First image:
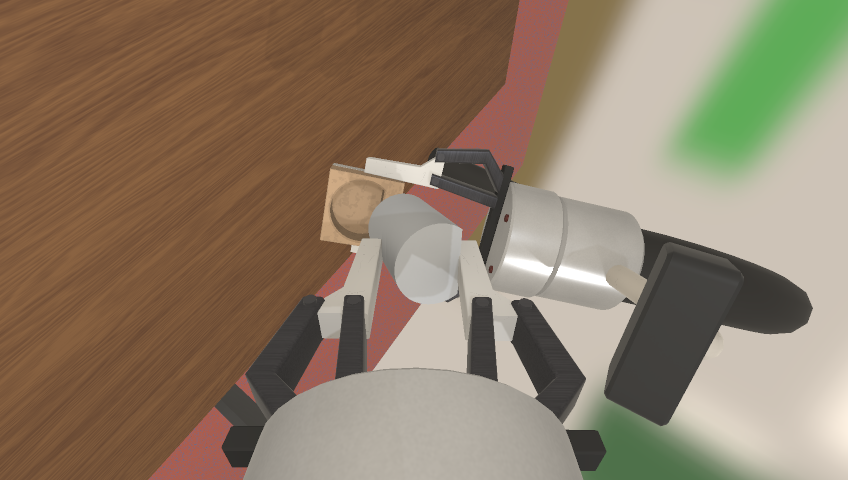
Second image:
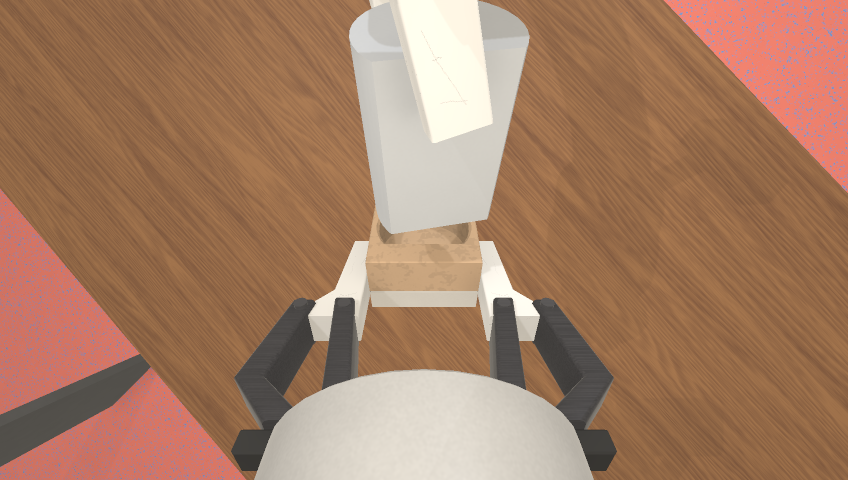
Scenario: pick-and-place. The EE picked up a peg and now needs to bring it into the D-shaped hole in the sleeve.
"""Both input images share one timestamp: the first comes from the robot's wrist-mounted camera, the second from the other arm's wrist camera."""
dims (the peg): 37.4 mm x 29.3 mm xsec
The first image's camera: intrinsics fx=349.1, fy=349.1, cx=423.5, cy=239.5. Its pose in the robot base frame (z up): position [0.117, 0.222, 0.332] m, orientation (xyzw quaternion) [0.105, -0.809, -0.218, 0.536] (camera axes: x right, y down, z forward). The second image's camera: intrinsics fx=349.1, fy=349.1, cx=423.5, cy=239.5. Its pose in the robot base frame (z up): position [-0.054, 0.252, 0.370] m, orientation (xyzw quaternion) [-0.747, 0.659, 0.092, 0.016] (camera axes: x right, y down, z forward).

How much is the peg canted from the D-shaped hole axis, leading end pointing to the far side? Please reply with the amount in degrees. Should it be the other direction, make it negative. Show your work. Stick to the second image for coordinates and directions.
If it were straight, the peg would be seen about 54° from end-on
It's seen about 43° from end-on
Its back end leans 54 - 43 = 11° to the near side, so its leading end points to the far side
So: 11
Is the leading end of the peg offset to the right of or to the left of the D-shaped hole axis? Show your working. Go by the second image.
Leading end at (432, 202), D-shaped hole at (424, 224)
Gap along the axis ≈ 27.8 mm
Pushed straight in, it lands at (431, 261)
Its miss has a component of 7.9 px right
Scale that way ≈ 2.46 px/mm
Offset = 7.9 / 2.46 = 3.2 mm
So: right
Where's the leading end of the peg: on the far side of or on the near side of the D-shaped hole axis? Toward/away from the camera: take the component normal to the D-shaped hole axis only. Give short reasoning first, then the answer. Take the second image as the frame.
The second image: leading end at (432, 202), D-shaped hole at (424, 224)
The first image: leading end at (401, 226), D-shaped hole at (362, 212)
Let g be the gap along the axis, d the offset away from the second image's camera, and s the offset to the right in the second image
s ≈ 3.2 mm
In the second image it looks 7.5 mm out along the axis: 0.77 g + 0.64 d - 0.01 s = 7.5
In the first image it looks 21.9 mm across the axis (right is positive): -0.99 d + 0.15 s = 21.9
Solving: g = 27.8 mm, d = -21.6 mm
So: near side
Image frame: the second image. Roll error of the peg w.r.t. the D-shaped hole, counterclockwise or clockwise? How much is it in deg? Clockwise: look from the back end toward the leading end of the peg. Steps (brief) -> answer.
Across its leading end, its midline runs from (376, 210) to (486, 194)
Matched to the D-shaped hole, that would run from (376, 201) to (489, 202)
So it's rolled about 11° counterclockwise
So: 11 degrees counterclockwise
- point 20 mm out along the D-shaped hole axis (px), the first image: (361, 221)
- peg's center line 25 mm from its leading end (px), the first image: (416, 242)
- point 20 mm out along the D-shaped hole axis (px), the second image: (424, 185)
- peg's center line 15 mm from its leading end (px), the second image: (434, 167)
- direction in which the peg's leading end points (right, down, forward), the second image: [0.00, 0.60, 0.80]
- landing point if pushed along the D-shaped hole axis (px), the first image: (397, 213)
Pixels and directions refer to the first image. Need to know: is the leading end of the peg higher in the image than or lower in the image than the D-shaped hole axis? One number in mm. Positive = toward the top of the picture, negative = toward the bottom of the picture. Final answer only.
-2.0
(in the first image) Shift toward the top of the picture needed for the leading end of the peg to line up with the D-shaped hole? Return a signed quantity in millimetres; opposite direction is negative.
2.0
